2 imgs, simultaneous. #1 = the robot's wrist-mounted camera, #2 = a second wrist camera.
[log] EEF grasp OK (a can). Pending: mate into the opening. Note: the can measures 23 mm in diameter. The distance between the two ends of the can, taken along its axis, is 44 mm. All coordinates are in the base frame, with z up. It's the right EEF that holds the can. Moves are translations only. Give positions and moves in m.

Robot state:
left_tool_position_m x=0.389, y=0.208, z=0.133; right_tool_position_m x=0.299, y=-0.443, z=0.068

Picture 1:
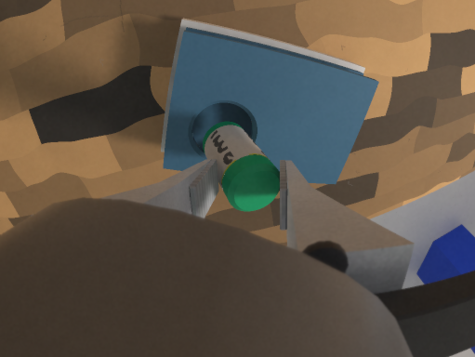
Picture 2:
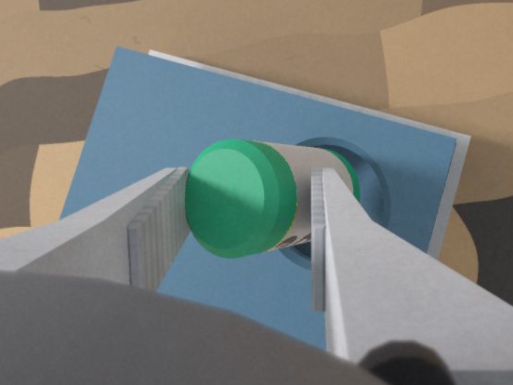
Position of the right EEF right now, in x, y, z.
x=0.299, y=-0.443, z=0.068
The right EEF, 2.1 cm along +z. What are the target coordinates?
x=0.299, y=-0.443, z=0.089
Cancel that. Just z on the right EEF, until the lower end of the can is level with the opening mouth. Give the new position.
x=0.299, y=-0.443, z=0.066
